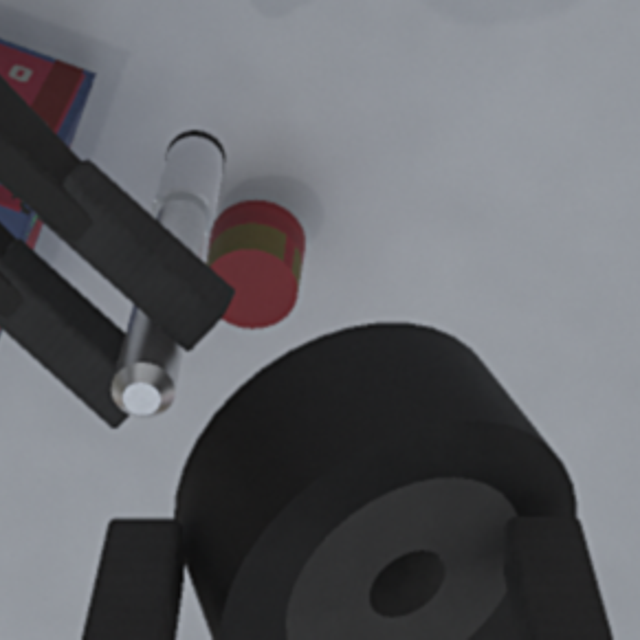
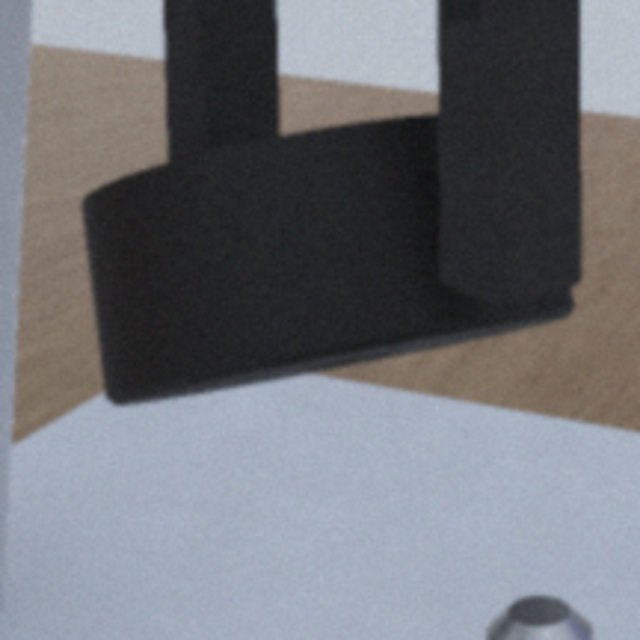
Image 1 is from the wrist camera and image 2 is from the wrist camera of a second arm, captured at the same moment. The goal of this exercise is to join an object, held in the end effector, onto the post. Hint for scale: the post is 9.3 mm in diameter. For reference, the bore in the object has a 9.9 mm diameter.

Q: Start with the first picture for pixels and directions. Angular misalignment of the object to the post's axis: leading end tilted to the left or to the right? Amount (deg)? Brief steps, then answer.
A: Leading end at (342, 468)
10 mm back along its center line: (374, 524)
If it were straight, that would be at (343, 523)
The difference has a component of 31.2 px to the right
At about 8.09 px/mm, that's 31.2 / 8.09 = 3.9 mm
Its rear end leans asin(3.9 / 10) = 23° that way, so its leading end points to the left
Answer: 23 deg left
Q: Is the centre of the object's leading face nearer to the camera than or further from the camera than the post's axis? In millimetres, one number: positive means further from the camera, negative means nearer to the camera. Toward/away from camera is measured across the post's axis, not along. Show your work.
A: The first picture: leading end at (342, 468), post at (141, 399)
The second picture: leading end at (346, 361), post at (539, 610)
Let g be the gap along the axis, d the offset away from the first picture's camera, and s the offset to the right in the first picture
s ≈ 28.3 mm
In the first picture it looks 3.2 mm out along the axis: 0.61 g + 0.79 d - 0.1 s = 3.2
In the second picture it looks 22.8 mm out along the axis: 0.89 g + 0.26 d + 0.38 s = 22.8
Solving: g = 14.6 mm, d = -3.6 mm
Answer: -3.6
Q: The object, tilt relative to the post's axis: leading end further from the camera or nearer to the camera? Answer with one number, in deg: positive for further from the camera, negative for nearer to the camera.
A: -2
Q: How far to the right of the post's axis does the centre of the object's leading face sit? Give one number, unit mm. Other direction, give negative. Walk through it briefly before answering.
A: Leading end at (342, 468), post at (141, 399)
Gap along the axis ≈ 14.5 mm
Pushed straight on, it lands at (340, 398)
Its miss has a component of 198.1 px to the right
Scale that way ≈ 7.0 px/mm
Offset = 198.1 / 7.0 = 28.3 mm
Answer: 28.3
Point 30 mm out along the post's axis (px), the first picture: (106, 556)
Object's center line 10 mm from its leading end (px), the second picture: (330, 259)
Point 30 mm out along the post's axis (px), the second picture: (537, 271)
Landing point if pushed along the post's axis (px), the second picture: (349, 503)
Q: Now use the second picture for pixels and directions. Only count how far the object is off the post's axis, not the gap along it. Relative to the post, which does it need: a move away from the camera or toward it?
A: toward
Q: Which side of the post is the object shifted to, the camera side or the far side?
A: The far side, 22.6 mm.
